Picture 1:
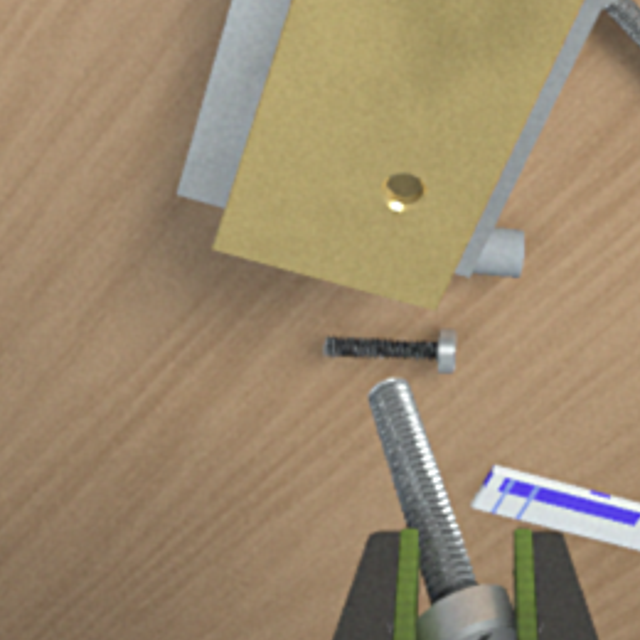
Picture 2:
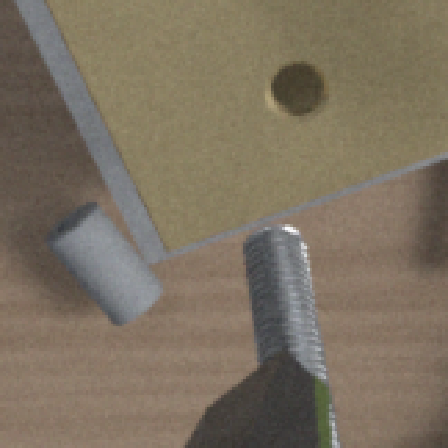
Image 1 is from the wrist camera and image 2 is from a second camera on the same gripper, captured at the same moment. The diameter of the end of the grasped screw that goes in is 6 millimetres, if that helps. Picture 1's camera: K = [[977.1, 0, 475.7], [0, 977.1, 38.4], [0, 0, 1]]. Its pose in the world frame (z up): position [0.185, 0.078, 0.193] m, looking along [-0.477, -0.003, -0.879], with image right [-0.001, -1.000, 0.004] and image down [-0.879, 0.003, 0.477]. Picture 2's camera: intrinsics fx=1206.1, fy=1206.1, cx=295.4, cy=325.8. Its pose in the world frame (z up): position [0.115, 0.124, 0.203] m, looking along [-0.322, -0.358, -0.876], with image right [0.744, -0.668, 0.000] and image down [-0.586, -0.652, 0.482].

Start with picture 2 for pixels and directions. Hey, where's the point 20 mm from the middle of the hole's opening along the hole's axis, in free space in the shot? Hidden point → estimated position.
(297, 149)

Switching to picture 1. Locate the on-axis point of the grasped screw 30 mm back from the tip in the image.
(461, 615)

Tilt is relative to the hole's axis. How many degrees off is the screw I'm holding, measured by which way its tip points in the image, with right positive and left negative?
-20°

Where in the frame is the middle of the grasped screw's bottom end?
(388, 390)

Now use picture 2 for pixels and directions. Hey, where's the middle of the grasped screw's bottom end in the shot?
(273, 245)

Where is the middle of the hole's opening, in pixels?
(297, 91)

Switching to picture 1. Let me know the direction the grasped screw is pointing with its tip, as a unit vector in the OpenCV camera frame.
[-0.34, -0.57, 0.75]

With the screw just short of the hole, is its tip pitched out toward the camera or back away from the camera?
Out toward the camera

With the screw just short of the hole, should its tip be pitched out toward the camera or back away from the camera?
Back away from the camera

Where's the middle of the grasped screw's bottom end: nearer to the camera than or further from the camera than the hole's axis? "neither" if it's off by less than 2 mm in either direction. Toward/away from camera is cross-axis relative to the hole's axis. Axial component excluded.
Further

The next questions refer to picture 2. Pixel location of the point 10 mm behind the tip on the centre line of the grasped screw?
(285, 324)

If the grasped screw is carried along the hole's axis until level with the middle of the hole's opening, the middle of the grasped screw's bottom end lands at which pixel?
(278, 109)

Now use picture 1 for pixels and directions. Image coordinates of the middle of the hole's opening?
(403, 191)

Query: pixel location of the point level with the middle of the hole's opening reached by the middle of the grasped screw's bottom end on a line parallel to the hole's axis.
(405, 206)
